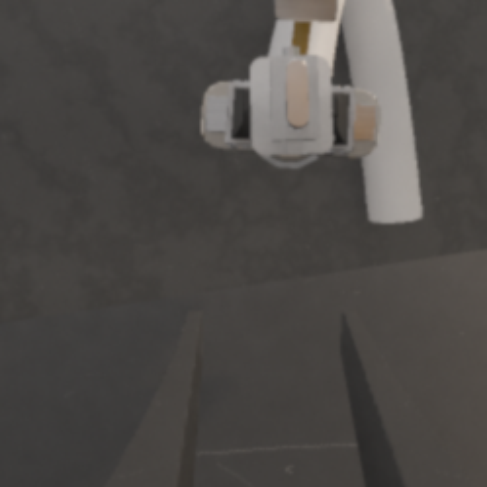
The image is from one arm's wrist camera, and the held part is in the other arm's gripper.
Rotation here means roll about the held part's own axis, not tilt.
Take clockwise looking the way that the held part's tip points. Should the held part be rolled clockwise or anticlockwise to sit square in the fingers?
Anticlockwise

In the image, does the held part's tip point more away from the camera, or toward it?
Toward
